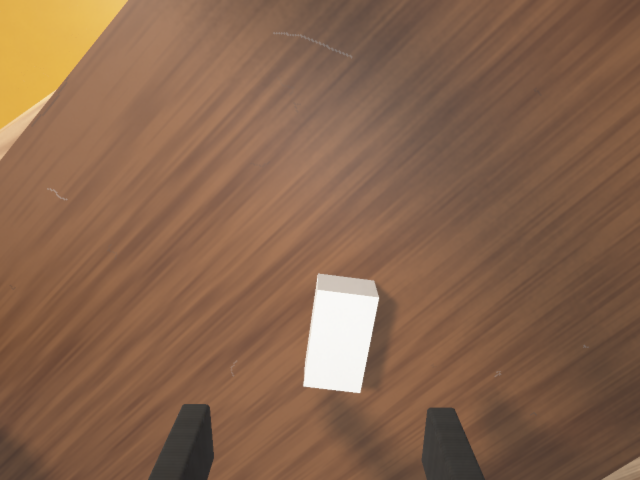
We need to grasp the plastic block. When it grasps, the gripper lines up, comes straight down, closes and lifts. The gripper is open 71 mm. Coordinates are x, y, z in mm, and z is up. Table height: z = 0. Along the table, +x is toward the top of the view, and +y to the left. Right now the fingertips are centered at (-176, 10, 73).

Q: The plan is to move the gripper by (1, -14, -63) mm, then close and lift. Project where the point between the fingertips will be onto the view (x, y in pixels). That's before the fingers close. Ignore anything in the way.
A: (348, 332)

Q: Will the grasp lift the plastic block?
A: Yes

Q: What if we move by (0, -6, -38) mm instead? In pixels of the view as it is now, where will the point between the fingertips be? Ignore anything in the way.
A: (334, 365)

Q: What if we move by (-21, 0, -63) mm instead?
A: (319, 372)
